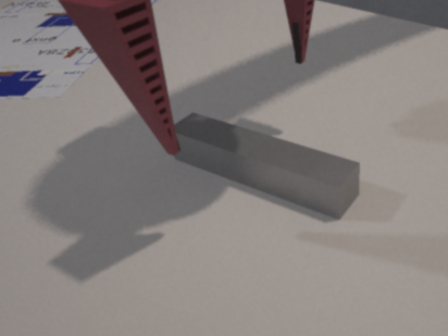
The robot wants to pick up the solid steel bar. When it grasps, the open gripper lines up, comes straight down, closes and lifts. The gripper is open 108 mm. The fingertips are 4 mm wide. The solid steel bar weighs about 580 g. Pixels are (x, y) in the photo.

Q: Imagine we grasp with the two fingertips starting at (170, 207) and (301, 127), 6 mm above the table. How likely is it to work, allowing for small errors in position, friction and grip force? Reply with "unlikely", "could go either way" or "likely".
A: likely
